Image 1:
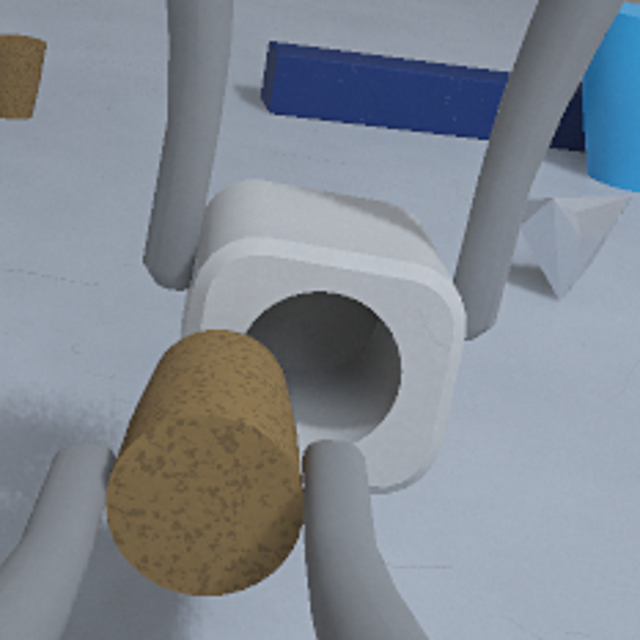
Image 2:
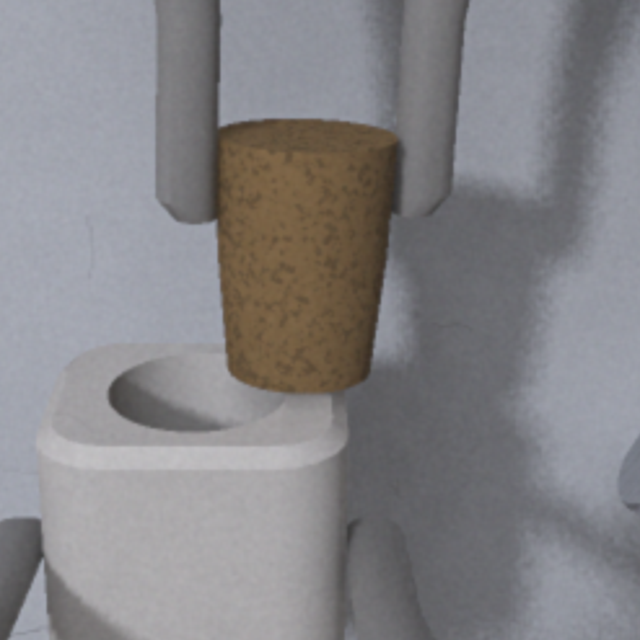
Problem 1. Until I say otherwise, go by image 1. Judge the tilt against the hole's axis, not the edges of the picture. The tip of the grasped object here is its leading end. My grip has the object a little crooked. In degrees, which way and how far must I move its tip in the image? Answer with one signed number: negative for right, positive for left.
3°
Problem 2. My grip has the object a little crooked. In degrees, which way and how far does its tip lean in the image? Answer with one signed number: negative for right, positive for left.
-3°
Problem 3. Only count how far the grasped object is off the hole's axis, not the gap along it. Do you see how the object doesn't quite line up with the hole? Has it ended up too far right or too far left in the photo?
It's ended up too far left.
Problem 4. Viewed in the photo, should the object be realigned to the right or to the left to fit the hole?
Right
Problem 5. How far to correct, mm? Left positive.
-10 mm
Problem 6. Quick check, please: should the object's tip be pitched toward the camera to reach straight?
No
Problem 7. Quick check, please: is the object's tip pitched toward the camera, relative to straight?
Yes
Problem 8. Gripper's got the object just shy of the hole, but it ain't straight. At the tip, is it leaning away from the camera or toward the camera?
Toward
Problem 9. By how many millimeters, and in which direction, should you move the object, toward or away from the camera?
1 mm toward the camera
